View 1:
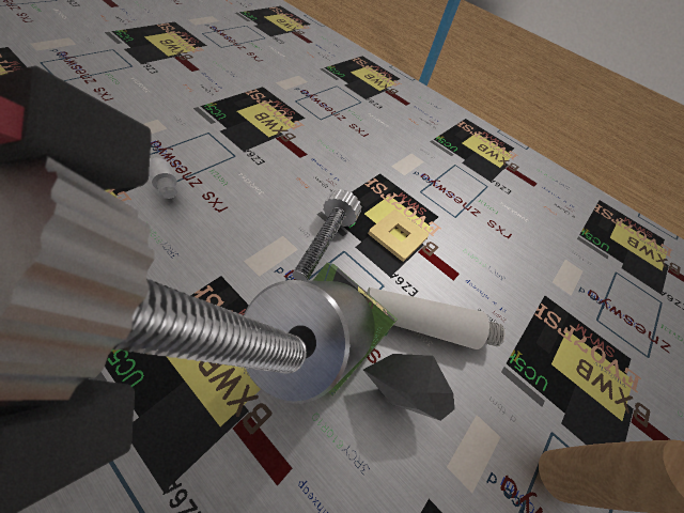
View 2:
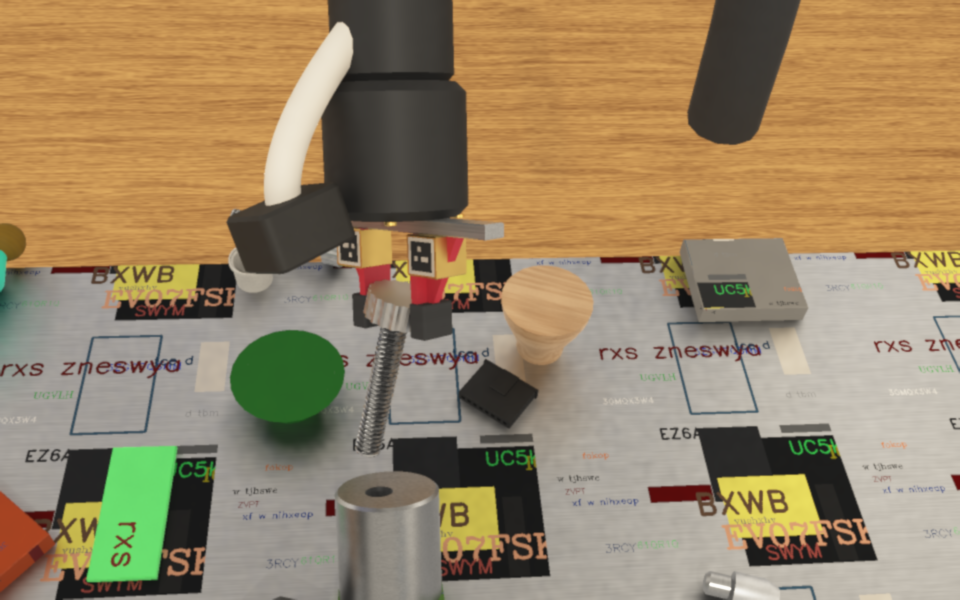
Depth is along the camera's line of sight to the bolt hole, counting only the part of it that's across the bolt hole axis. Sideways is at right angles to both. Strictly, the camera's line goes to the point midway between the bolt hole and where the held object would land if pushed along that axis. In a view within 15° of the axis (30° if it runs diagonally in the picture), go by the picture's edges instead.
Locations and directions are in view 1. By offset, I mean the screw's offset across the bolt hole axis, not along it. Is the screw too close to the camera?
Yes.
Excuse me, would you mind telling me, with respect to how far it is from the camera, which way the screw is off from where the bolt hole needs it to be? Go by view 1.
Too near the camera
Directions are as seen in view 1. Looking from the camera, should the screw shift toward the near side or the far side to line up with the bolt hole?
Far side
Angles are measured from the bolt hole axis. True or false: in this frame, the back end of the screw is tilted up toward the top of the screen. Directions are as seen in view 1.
True
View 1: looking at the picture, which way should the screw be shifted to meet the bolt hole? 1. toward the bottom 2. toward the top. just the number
2
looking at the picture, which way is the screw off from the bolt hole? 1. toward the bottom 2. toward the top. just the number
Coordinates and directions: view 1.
1
